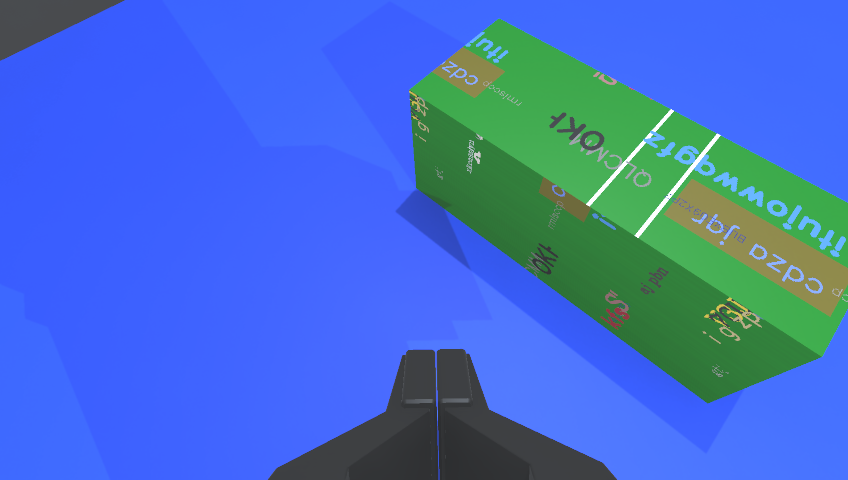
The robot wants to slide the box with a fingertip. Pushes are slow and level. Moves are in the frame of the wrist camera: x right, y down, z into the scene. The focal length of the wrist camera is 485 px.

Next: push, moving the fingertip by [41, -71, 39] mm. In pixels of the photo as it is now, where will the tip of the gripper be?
[569, 121]

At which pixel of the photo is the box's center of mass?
[598, 202]

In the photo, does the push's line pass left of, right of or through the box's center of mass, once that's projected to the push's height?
Left of it

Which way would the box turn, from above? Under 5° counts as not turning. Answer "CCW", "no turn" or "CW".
CW

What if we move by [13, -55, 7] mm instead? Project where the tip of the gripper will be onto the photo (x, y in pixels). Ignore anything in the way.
[489, 155]
